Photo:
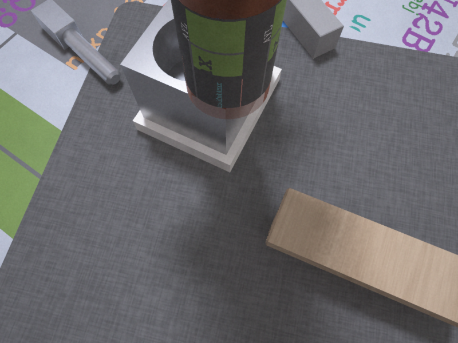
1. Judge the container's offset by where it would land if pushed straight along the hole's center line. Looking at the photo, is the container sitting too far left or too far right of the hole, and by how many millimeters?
Too far right, 16.0 mm

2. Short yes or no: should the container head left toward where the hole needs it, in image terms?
Yes

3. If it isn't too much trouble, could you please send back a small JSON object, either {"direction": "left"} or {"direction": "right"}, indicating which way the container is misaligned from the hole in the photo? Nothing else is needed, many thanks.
{"direction": "right"}

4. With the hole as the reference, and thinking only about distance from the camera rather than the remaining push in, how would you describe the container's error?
Closer to the camera than the target

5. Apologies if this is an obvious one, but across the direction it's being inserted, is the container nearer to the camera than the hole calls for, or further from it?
nearer
